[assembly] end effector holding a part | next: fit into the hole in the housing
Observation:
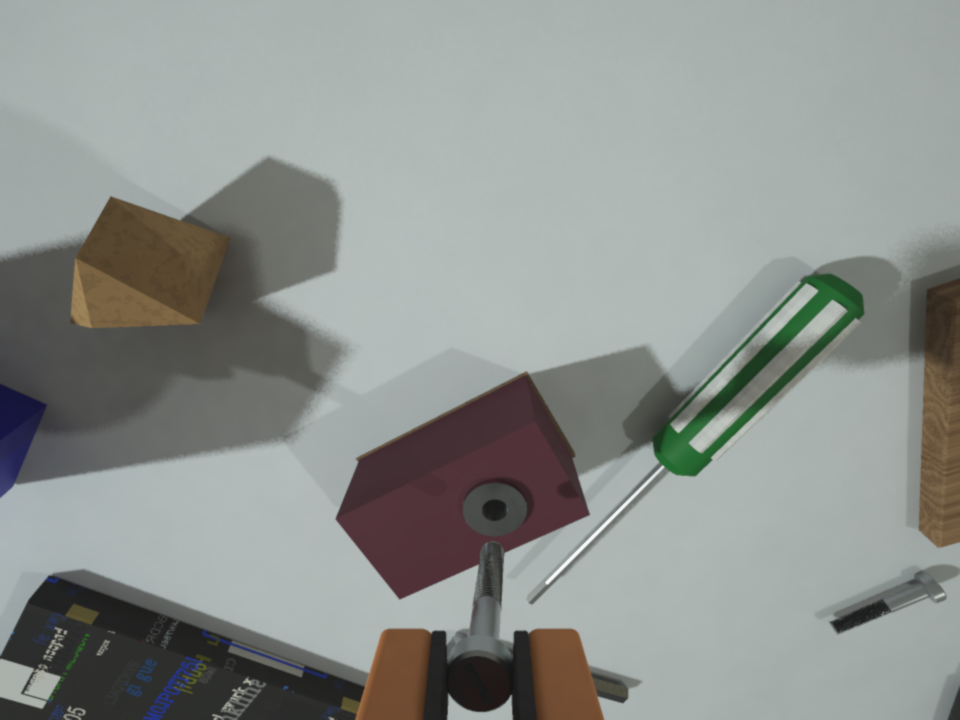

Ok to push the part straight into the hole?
Not yet. Tilt the part's tail end 4° right and 13° away from the camera, pivoting on its leading end. Shift the part 0.8 mm right. Then guide it straight in.
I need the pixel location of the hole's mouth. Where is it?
(494, 510)
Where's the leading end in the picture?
(492, 552)
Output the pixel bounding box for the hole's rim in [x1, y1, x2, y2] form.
[481, 499, 507, 520]
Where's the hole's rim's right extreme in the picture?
(507, 509)
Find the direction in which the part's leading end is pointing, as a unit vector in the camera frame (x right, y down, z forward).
[0.08, -0.13, 0.99]
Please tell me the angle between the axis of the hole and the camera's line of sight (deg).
37°
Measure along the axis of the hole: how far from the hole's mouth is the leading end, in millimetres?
13.7 mm
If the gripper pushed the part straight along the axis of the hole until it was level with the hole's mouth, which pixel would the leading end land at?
(491, 510)
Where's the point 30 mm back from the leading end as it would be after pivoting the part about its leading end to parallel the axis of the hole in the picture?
(497, 690)
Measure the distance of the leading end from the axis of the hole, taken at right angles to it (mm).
0.8 mm
